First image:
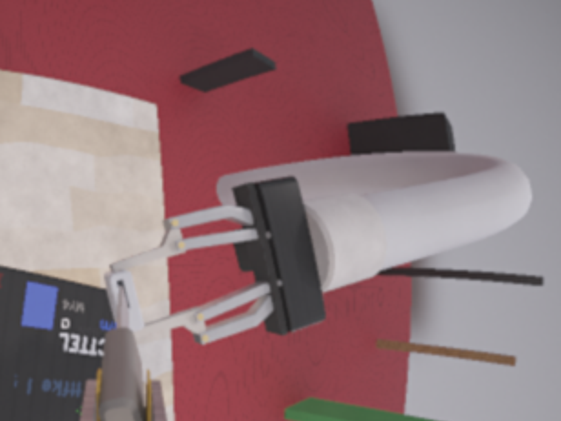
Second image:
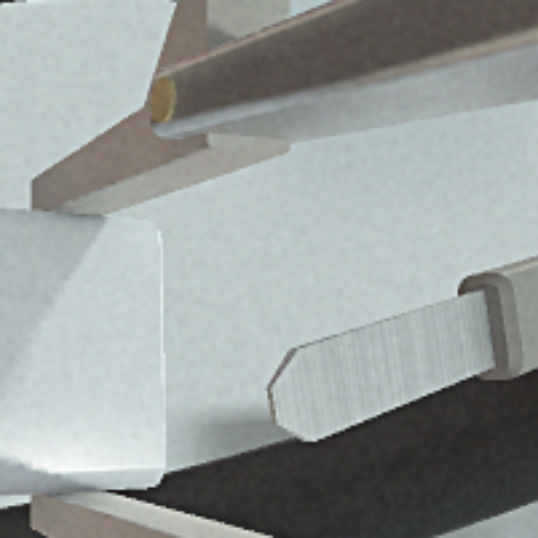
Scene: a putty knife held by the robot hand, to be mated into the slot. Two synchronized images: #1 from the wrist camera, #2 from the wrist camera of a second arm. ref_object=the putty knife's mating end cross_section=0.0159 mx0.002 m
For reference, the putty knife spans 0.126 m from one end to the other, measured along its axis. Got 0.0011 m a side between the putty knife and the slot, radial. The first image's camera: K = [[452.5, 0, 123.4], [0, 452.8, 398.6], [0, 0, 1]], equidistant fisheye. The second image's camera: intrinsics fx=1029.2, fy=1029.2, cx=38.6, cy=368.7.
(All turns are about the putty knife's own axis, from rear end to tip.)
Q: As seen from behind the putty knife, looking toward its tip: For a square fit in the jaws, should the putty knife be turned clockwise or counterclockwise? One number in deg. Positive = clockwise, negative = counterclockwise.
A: 14
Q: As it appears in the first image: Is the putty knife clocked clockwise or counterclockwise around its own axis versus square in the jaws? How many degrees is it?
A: 14 deg counterclockwise
